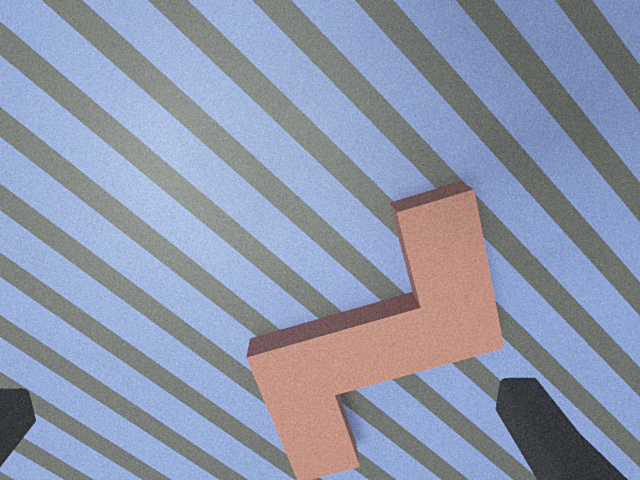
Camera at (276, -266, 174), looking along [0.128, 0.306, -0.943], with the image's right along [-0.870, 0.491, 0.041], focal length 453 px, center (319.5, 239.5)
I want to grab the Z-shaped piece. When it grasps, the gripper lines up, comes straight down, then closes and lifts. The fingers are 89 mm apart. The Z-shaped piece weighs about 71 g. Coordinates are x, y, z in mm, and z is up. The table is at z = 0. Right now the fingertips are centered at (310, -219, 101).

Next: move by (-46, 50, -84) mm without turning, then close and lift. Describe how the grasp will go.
The fingers miss it, and close on air.

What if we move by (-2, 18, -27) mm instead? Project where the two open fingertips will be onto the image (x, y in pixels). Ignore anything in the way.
(144, 378) and (484, 371)

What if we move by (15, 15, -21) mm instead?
(73, 416) and (431, 407)
